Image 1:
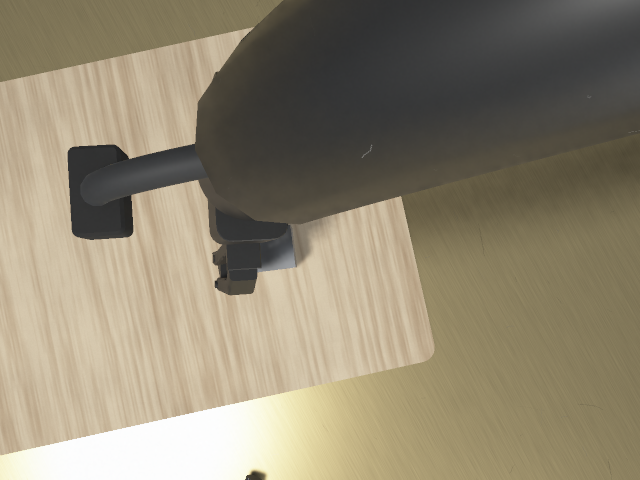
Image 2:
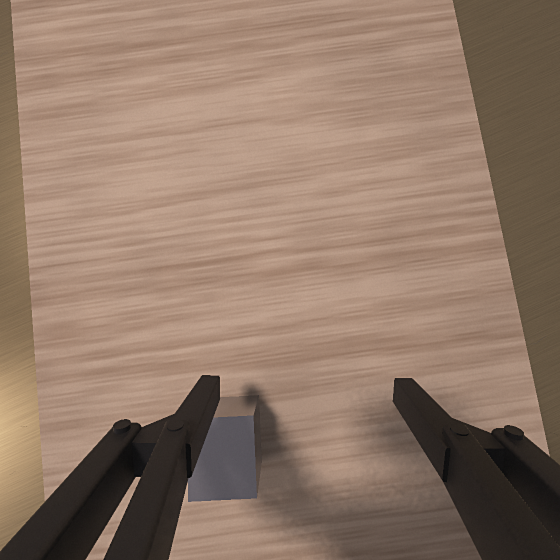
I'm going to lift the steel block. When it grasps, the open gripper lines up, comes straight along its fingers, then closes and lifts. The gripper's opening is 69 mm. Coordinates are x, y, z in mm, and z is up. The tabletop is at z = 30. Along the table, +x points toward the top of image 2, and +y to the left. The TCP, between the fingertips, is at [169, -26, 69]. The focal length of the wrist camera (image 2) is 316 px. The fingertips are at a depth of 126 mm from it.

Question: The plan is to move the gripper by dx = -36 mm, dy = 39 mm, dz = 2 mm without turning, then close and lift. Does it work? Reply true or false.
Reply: false

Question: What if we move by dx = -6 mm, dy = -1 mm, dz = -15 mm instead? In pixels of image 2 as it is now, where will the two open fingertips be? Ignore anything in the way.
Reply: [227, 394] and [383, 396]

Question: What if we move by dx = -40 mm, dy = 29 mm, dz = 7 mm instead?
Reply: [134, 504] and [323, 507]
